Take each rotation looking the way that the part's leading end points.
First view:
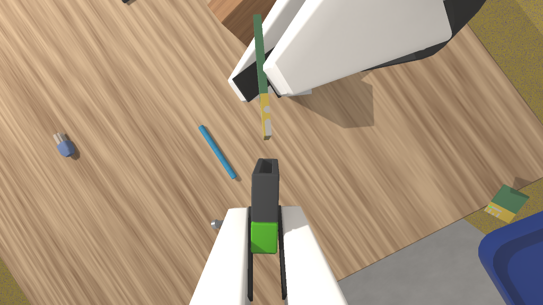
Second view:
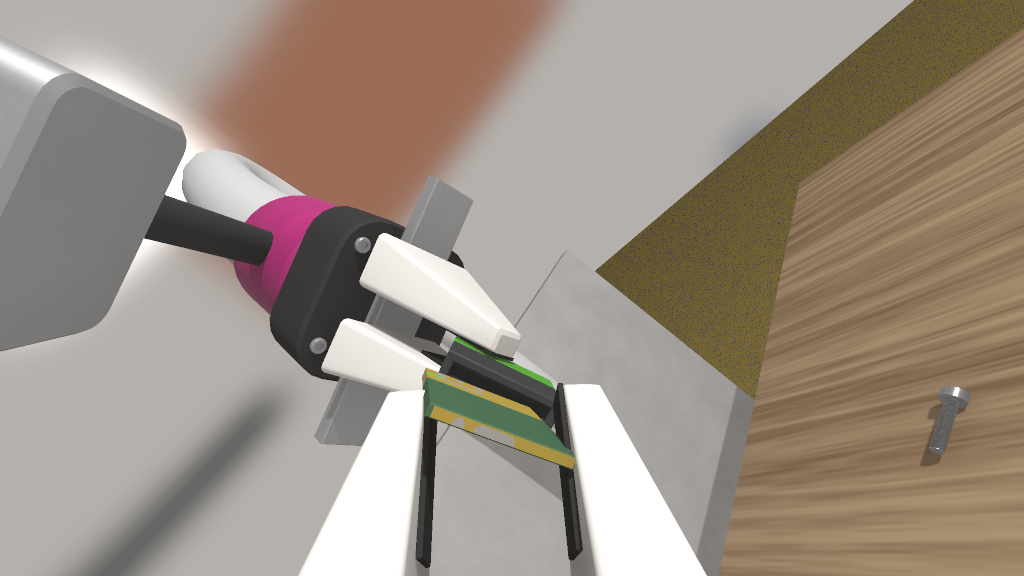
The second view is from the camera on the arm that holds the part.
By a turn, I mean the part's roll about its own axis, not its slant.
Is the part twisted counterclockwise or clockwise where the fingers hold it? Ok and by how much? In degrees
25° clockwise
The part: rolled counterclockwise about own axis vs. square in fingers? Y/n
no
